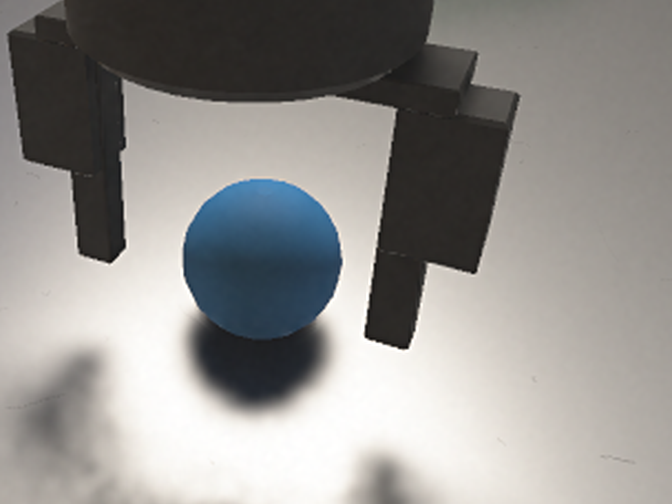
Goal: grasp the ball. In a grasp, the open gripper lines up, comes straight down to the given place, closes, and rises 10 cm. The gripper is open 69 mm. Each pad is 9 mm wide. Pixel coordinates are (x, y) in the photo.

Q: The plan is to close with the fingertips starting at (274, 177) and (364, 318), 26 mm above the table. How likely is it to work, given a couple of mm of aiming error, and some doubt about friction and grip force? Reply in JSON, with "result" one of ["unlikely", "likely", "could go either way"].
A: {"result": "could go either way"}
